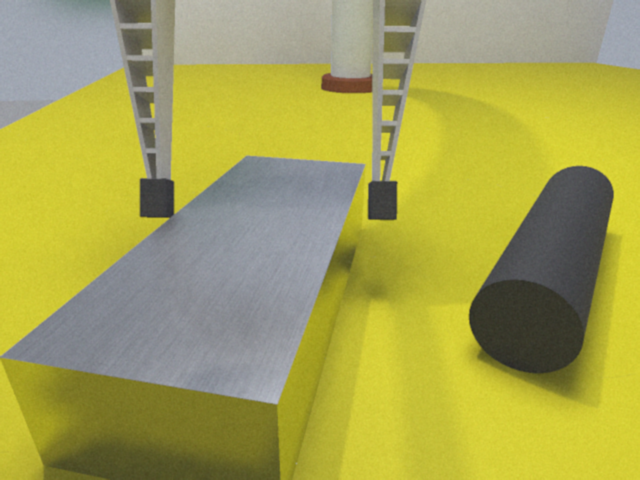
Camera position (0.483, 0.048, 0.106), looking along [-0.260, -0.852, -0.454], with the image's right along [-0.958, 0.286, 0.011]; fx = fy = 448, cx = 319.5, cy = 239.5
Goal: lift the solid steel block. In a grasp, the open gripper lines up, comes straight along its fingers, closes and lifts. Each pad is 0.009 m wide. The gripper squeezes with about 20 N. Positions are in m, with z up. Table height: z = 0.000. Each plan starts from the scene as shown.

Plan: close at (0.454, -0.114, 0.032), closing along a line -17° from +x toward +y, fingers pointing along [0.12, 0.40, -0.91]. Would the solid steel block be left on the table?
Yes

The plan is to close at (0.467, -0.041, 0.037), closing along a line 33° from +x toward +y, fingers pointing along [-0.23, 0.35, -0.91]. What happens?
It slips out of the fingers as they lift.

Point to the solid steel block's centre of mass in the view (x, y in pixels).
(257, 265)
